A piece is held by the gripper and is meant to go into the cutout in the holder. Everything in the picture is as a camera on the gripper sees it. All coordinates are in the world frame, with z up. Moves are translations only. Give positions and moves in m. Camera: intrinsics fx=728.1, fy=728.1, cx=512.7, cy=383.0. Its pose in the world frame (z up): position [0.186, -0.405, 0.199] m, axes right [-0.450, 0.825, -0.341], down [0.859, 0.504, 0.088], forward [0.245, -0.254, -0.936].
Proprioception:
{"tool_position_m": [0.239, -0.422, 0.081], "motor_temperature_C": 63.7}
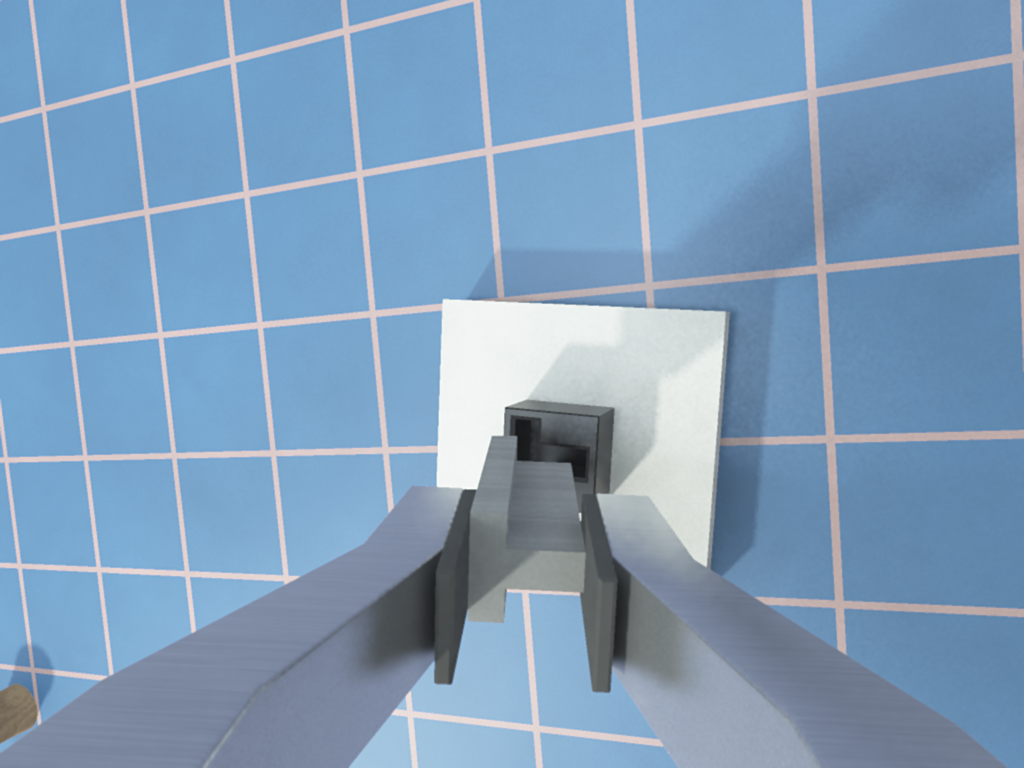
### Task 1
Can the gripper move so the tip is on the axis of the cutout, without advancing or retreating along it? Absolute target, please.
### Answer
[0.238, -0.422, 0.081]
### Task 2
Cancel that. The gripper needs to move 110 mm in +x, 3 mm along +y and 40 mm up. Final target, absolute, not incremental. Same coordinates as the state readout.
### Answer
[0.349, -0.419, 0.121]
